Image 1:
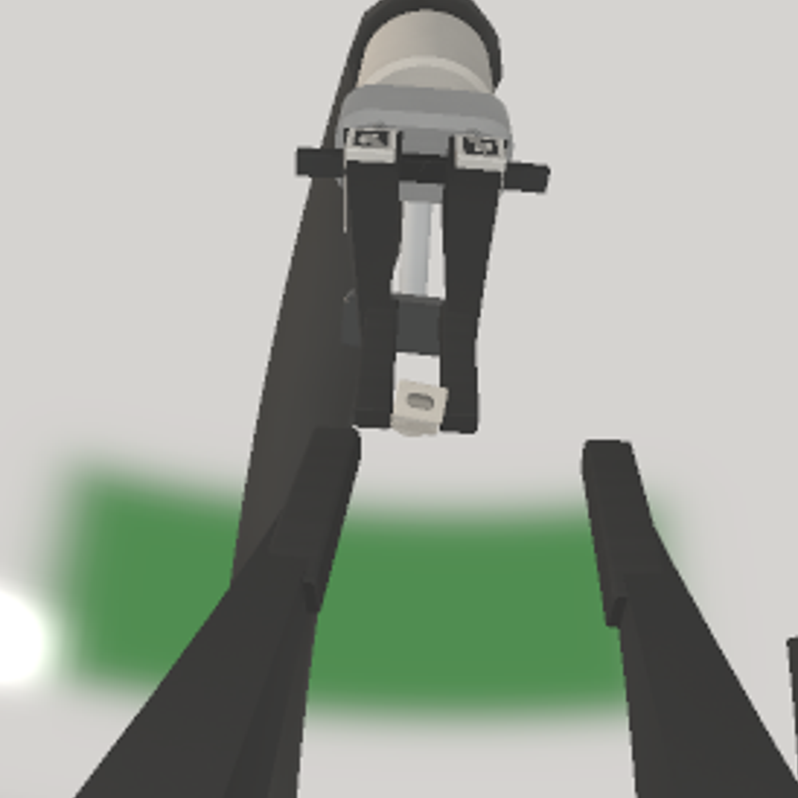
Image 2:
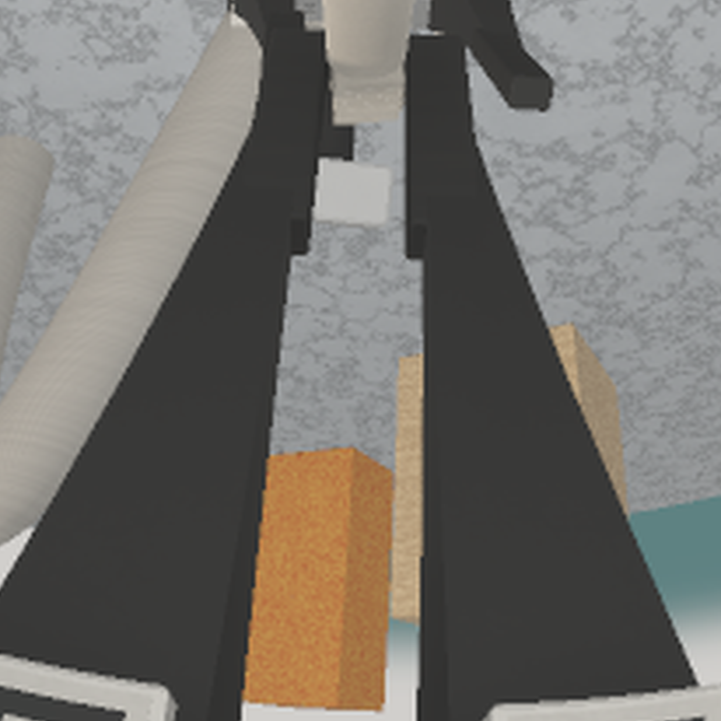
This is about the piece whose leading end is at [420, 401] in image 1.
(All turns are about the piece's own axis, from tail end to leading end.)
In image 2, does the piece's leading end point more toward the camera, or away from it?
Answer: away
